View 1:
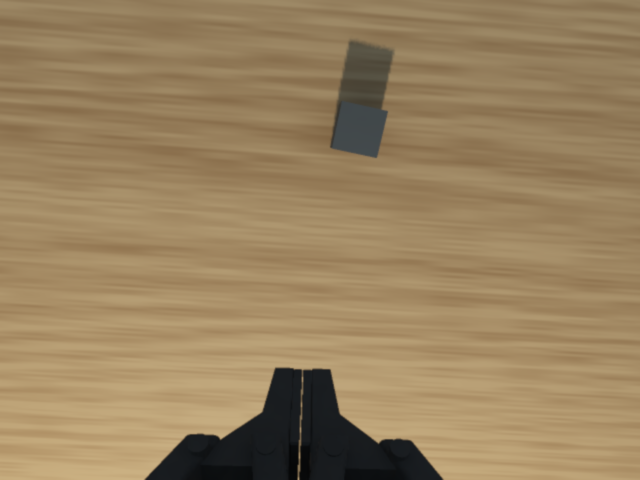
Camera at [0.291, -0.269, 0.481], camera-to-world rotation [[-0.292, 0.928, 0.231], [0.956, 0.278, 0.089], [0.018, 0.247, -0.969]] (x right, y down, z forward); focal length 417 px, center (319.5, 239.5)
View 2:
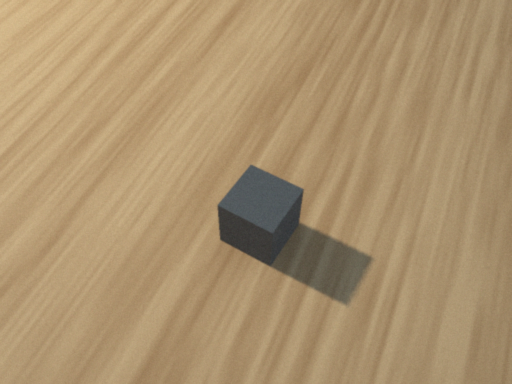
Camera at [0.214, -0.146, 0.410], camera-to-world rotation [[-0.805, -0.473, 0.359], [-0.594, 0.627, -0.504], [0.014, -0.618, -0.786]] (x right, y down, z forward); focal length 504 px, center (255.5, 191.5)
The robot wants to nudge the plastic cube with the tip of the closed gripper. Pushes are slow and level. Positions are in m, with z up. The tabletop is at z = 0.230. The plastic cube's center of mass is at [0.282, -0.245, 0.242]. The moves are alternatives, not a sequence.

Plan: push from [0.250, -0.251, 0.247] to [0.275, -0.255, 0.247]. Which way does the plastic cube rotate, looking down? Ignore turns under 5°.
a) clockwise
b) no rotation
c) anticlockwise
c

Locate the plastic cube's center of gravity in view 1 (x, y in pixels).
[357, 130]

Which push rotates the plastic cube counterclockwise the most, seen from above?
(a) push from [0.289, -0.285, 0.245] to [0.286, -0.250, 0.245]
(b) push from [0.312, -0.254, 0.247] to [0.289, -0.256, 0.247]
(a)

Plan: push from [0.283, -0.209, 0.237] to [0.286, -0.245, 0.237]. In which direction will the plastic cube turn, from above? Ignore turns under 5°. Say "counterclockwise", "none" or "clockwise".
clockwise
